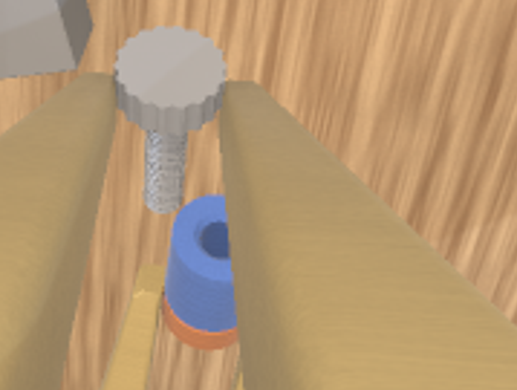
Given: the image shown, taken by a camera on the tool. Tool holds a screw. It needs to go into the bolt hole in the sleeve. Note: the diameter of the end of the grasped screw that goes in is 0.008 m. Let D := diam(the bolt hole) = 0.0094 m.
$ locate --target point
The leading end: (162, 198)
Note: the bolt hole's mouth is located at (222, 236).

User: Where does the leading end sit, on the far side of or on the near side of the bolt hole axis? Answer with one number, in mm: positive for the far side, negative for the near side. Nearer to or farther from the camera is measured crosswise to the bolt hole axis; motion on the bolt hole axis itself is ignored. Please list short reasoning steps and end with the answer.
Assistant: Leading end at (162, 198), bolt hole at (222, 236)
Gap along the axis ≈ 19.1 mm
Pushed straight in, it lands at (156, 248)
Its miss has a component of 24.1 px to the near side
Scale that way ≈ 3.96 px/mm
Offset = 24.1 / 3.96 = 6.1 mm
Answer: -6.1
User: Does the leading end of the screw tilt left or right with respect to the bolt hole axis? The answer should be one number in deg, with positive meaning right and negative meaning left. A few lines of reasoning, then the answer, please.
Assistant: Leading end at (162, 198)
30 mm back along its center line: (168, 101)
If it were straight, that would be at (175, 102)
The difference has a component of 6.8 px left
At about 5.67 px/mm, that's 6.8 / 5.67 = 1.2 mm
Its back end leans asin(1.2 / 30) = 2° that way, so its leading end points right
Answer: +2
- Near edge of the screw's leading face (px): (159, 214)
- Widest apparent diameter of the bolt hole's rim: 44 px
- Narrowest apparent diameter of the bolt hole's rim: 36 px
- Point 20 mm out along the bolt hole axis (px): (233, 183)
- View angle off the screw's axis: 35°
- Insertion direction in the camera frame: [-0.04, 0.66, 0.75]
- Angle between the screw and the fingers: 55°
